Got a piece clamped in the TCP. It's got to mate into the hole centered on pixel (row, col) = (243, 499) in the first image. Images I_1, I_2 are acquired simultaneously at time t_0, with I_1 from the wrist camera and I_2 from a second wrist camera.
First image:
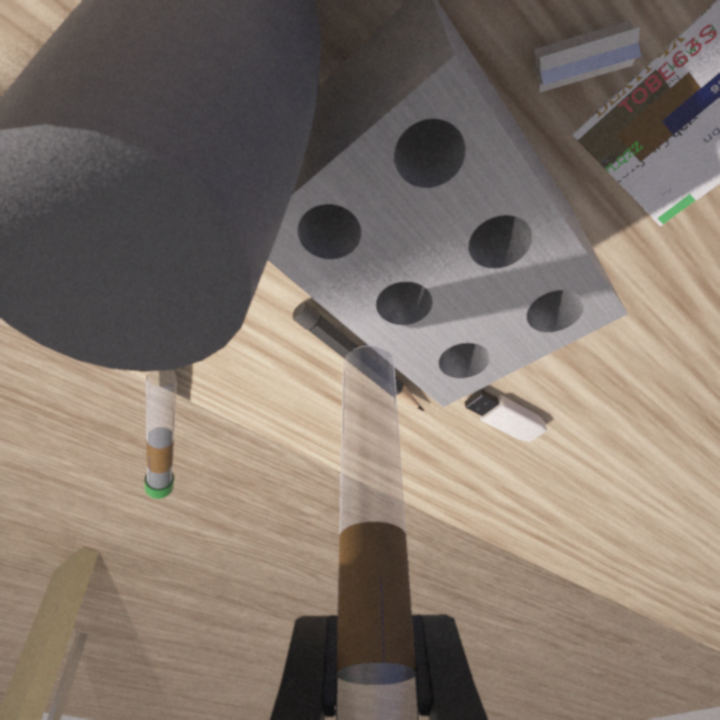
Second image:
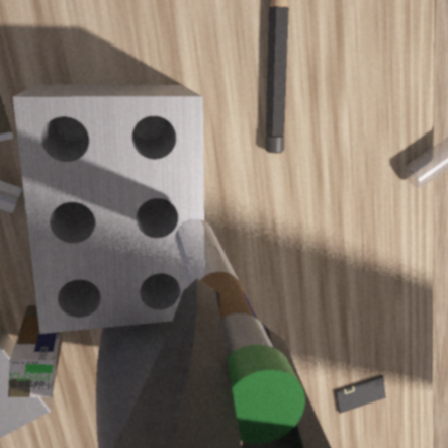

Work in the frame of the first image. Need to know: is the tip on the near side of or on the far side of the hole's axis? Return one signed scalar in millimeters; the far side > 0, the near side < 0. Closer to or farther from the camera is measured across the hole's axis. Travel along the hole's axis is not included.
18.0
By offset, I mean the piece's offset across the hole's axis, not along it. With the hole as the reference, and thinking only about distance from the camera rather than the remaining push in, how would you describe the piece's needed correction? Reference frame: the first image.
Closer to the camera
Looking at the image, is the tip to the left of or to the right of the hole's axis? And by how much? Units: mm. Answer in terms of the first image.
37.3 mm left
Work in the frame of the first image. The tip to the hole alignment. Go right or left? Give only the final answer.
right
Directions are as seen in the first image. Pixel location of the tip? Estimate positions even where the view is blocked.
(368, 361)
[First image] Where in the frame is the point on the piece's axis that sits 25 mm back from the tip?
(370, 440)
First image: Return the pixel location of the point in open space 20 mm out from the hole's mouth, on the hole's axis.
(516, 293)
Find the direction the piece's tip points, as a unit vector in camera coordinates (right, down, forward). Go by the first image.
[-0.01, -0.72, 0.70]
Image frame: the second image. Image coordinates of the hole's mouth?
(72, 222)
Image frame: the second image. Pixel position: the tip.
(194, 235)
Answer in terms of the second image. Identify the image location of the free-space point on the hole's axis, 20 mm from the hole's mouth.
(68, 241)
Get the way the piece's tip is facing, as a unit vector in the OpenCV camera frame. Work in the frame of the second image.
[-0.24, -0.30, 0.92]
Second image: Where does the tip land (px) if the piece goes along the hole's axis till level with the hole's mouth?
(188, 221)
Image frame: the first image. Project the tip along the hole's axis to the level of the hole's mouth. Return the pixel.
(367, 320)
